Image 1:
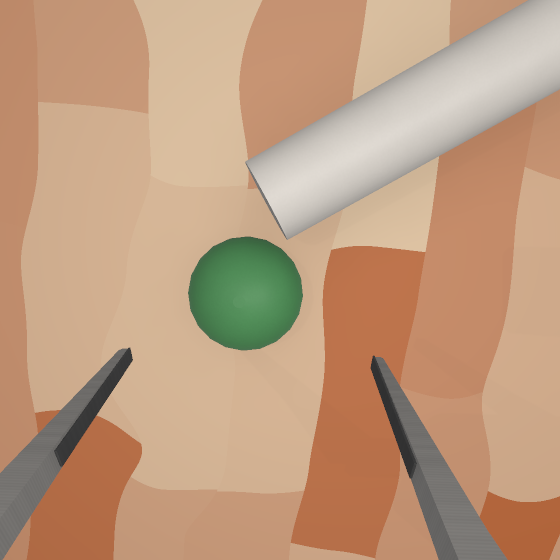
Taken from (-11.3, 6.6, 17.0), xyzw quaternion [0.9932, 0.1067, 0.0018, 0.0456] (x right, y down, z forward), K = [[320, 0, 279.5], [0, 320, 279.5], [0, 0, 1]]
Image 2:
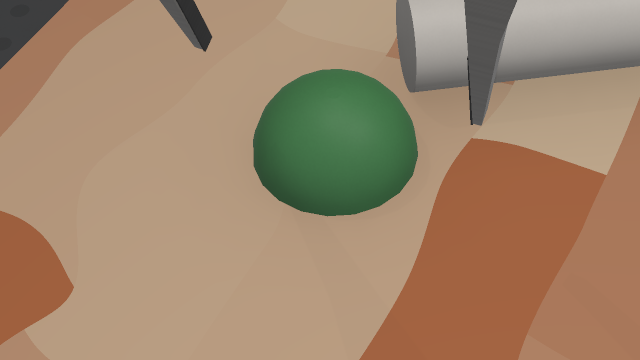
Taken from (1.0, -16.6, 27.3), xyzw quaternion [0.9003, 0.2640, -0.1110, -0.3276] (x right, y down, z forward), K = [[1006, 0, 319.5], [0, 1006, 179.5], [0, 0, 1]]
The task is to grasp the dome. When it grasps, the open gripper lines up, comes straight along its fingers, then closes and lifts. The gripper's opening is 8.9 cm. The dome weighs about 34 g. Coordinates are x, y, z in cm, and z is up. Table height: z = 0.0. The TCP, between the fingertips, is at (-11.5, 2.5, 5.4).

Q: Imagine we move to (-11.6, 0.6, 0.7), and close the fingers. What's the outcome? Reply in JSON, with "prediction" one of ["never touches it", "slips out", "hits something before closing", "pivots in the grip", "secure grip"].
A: {"prediction": "never touches it"}
